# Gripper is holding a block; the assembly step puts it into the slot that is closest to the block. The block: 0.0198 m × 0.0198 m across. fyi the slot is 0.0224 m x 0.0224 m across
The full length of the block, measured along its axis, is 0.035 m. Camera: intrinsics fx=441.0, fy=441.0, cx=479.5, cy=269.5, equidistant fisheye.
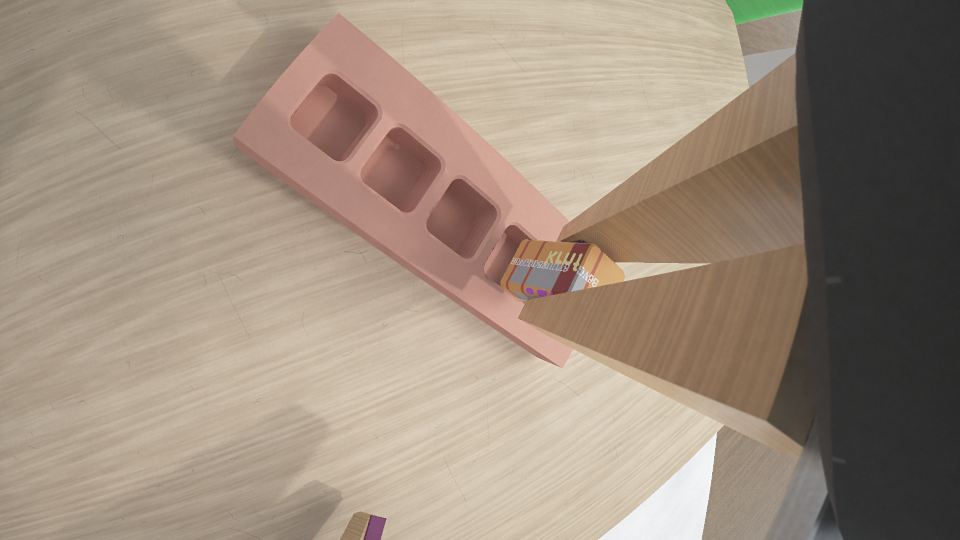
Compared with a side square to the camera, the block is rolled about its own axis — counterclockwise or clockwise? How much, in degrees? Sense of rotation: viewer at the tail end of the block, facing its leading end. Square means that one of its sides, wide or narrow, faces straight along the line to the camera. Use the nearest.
23° clockwise
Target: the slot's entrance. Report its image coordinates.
(517,262)
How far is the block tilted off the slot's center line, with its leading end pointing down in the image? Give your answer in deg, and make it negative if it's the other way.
+1
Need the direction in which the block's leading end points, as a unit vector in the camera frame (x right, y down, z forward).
[-0.52, -0.09, 0.85]
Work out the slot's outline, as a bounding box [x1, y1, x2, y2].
[482, 220, 549, 302]
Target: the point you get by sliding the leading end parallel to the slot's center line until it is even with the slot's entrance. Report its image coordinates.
(513,271)
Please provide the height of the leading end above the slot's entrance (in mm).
9.7
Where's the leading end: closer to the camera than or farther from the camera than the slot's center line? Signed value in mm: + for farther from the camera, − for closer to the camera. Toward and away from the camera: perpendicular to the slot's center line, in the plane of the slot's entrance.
-1.2
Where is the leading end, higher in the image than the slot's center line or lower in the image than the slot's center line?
Lower
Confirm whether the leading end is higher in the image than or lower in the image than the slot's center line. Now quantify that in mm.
3.8 mm lower
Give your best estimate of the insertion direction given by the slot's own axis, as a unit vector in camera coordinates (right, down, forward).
[-0.52, -0.11, 0.85]
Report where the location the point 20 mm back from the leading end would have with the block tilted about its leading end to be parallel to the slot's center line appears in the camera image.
(566,282)
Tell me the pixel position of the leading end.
(528,274)
